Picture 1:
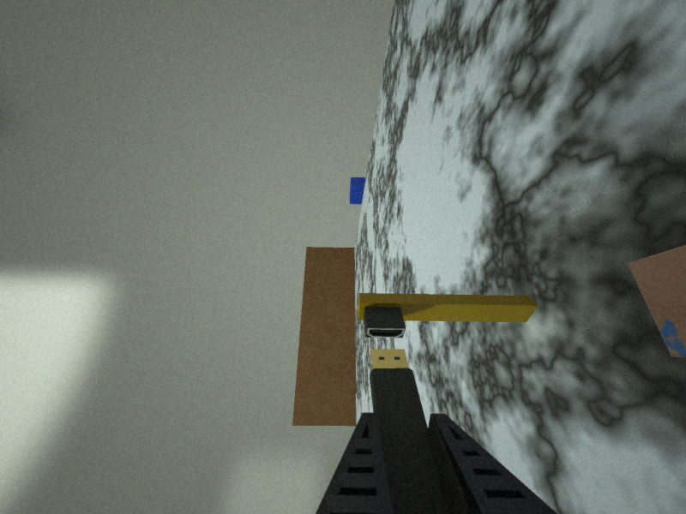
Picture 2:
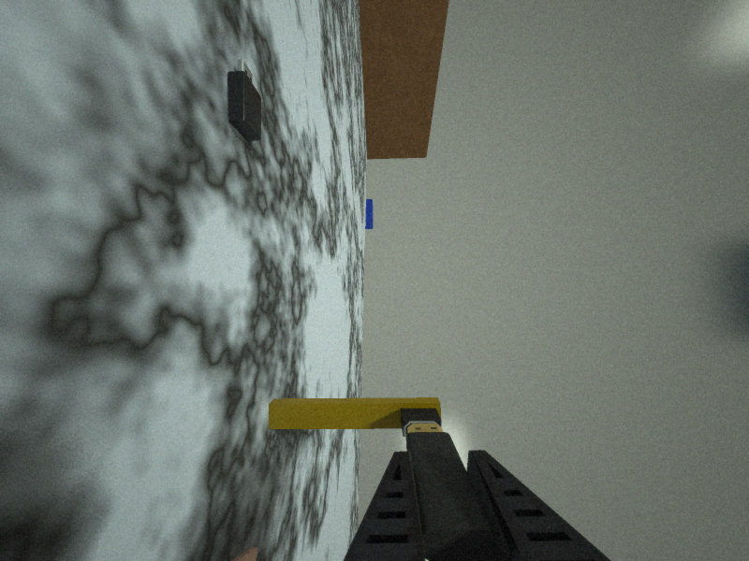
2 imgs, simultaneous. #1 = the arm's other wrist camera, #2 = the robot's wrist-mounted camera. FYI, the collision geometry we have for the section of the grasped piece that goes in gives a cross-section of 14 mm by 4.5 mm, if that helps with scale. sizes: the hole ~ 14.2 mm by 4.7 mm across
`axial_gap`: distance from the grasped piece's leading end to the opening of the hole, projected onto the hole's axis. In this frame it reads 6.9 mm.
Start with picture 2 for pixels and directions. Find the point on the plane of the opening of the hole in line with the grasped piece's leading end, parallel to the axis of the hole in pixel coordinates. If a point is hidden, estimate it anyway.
(421, 420)
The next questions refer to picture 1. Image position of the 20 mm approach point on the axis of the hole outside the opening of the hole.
(393, 378)
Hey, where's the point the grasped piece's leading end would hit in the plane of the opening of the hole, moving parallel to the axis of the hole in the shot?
(384, 337)
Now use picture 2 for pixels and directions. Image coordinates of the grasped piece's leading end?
(424, 428)
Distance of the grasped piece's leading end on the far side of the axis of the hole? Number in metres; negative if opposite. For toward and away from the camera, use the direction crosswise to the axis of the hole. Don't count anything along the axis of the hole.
-0.003
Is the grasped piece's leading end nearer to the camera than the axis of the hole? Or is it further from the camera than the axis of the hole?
Nearer
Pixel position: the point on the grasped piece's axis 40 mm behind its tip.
(448, 509)
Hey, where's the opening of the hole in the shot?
(422, 428)
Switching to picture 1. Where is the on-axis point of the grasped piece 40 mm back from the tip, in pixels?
(410, 478)
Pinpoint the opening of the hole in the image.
(385, 333)
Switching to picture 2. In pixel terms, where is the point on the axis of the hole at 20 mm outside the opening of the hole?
(431, 457)
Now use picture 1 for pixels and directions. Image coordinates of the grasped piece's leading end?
(386, 351)
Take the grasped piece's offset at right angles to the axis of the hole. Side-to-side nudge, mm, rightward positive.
1 mm
